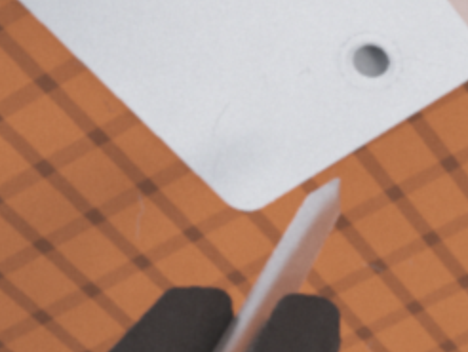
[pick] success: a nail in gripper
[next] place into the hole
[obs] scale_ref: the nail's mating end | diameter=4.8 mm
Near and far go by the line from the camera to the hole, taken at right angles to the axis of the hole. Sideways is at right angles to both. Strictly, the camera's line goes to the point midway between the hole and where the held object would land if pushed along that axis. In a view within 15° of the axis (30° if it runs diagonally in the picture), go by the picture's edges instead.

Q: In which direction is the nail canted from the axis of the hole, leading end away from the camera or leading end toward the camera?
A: Away
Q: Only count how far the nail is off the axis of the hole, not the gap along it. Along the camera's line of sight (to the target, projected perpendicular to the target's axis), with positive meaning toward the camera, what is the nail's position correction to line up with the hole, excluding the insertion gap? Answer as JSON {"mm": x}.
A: {"mm": 0.9}
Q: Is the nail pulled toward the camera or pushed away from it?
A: pushed
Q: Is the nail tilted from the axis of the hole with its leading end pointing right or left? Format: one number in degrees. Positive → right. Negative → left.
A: 4.8
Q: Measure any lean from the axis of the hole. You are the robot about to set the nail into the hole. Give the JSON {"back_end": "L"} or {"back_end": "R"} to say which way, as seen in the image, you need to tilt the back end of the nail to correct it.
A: {"back_end": "R"}
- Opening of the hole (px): [370, 63]
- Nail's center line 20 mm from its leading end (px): [291, 262]
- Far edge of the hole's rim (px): [364, 79]
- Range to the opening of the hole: 15.5 cm
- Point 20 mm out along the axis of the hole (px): [349, 115]
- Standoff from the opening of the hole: 36.6 mm
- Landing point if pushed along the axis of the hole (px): [378, 71]
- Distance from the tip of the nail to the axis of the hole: 2.1 mm
